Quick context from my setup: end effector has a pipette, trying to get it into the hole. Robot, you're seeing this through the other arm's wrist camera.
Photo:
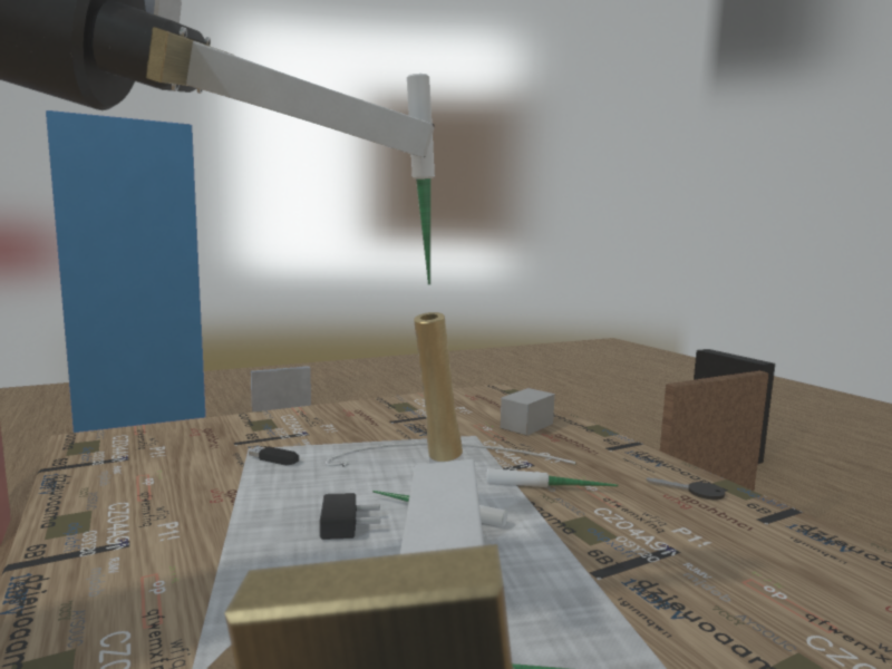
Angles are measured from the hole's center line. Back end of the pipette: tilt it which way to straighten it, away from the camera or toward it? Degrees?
Toward the camera, 5°
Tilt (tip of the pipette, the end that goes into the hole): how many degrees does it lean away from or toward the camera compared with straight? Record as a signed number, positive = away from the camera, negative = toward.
-5°
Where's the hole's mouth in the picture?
(429, 317)
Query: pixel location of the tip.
(429, 284)
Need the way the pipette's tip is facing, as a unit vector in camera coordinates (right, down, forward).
[0.05, 0.96, 0.27]
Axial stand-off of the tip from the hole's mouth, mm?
18.0 mm
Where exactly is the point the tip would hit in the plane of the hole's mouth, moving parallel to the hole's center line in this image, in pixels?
(433, 316)
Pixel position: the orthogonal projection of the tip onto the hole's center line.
(425, 285)
